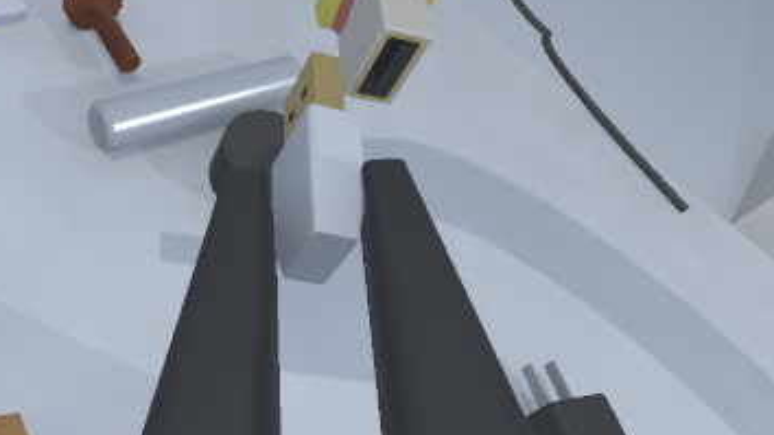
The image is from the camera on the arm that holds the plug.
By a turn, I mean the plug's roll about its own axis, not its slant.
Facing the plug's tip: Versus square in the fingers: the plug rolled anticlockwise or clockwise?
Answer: anticlockwise

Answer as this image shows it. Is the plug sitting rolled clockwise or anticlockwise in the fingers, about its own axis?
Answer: clockwise

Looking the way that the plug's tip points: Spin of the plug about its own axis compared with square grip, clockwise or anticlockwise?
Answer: clockwise
